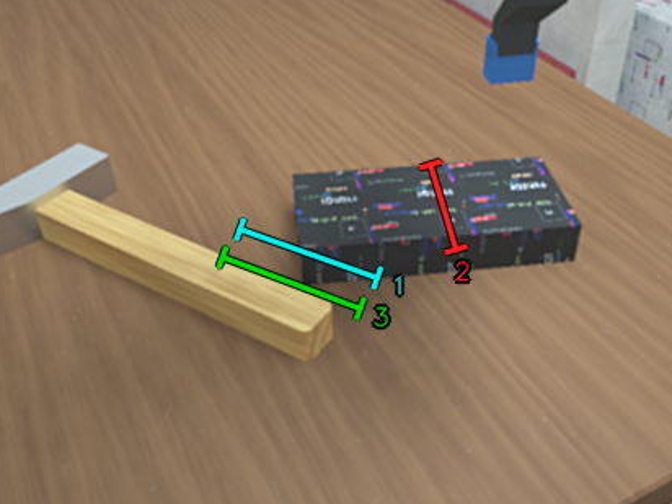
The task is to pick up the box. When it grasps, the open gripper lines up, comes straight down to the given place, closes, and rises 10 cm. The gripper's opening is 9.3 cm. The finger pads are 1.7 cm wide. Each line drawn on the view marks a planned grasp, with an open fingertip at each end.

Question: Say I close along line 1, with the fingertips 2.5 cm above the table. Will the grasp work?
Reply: No
